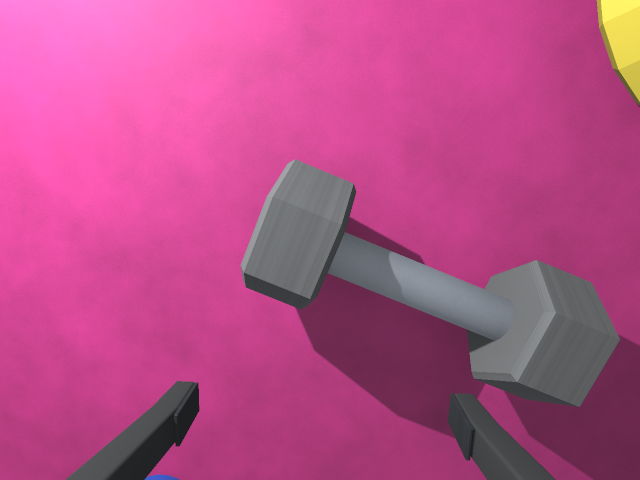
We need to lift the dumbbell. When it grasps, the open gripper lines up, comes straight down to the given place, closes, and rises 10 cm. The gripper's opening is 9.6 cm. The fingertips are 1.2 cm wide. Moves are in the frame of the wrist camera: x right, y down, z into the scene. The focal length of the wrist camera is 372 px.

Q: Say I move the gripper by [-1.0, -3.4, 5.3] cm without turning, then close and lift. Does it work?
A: No.

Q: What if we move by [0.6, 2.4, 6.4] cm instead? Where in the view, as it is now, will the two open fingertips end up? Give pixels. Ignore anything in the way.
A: [247, 392] and [420, 399]

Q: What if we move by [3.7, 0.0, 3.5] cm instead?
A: [300, 364] and [501, 372]

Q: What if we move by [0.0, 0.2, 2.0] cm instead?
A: [214, 380] and [433, 390]

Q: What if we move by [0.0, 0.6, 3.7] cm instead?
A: [224, 377] and [422, 386]
